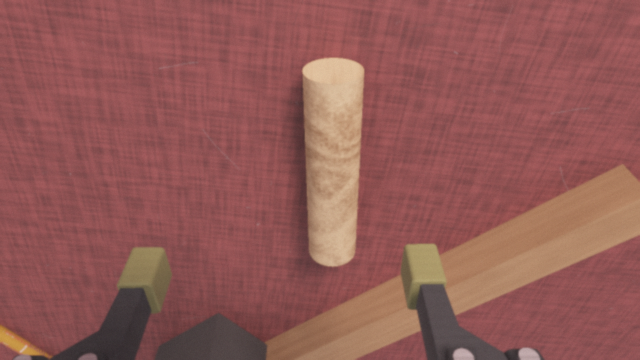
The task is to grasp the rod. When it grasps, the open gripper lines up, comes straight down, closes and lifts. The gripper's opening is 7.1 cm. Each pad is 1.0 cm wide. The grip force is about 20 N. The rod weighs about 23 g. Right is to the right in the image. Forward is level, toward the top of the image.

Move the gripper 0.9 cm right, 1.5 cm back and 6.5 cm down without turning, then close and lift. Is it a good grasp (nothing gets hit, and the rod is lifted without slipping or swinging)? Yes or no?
Yes
